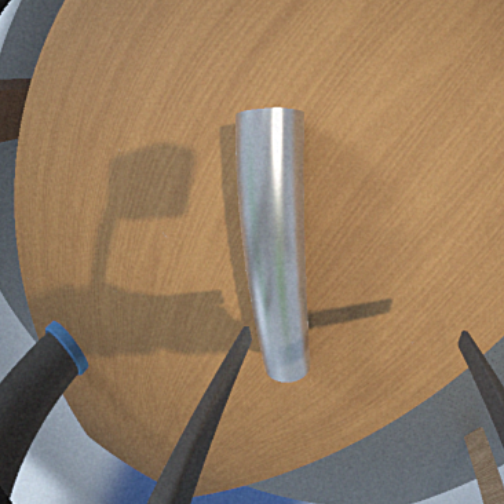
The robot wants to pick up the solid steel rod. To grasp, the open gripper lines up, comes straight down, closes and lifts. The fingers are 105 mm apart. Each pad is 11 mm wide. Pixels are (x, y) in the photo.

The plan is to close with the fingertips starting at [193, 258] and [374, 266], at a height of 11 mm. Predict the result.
It's held firmly, and lifts cleanly.
